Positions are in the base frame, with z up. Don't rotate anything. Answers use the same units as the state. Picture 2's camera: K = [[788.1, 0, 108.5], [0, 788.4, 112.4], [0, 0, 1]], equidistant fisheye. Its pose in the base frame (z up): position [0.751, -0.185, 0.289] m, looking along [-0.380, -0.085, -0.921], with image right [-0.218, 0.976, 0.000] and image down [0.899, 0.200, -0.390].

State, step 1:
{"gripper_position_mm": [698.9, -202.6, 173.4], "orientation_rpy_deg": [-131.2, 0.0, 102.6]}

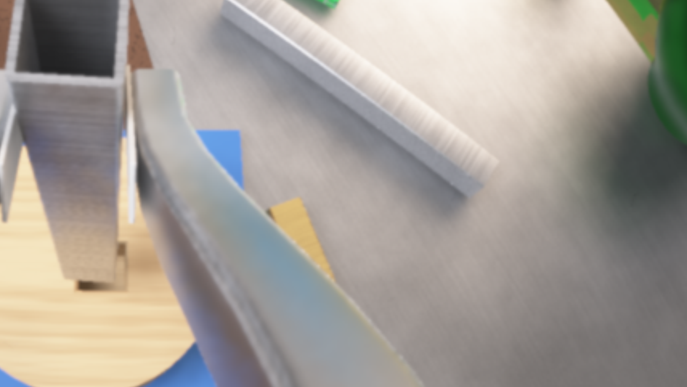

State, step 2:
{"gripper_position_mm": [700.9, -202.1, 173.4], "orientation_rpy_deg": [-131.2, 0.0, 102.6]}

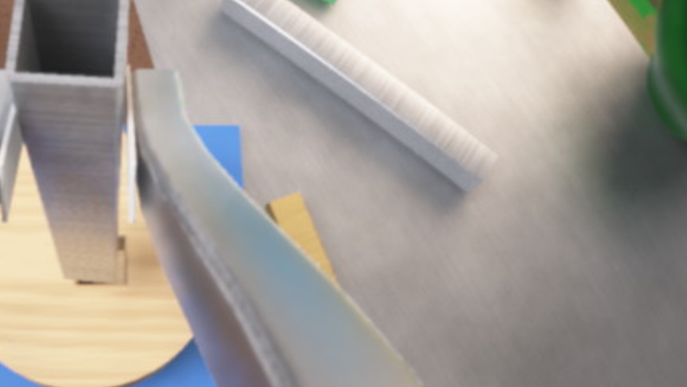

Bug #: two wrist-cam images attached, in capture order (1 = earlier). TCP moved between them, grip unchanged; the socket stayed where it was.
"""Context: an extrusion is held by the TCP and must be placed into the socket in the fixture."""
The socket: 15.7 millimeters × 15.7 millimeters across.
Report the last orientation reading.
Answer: [-131.2, 0.0, 102.6]
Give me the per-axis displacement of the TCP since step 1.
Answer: [2.0, 0.5, 0.0]
